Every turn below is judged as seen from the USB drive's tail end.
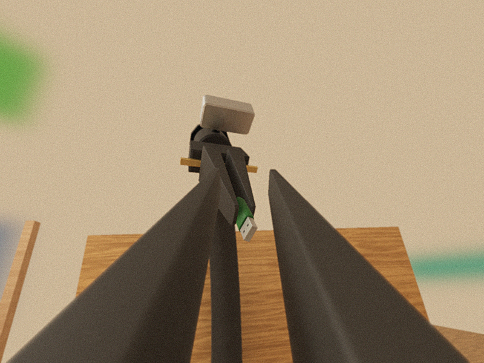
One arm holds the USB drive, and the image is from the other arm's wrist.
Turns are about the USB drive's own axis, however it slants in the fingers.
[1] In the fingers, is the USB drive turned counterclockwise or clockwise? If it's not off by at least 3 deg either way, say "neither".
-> counterclockwise
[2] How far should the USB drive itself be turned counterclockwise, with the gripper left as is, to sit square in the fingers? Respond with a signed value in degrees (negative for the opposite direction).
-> -18
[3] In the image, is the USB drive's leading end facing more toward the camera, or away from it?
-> toward
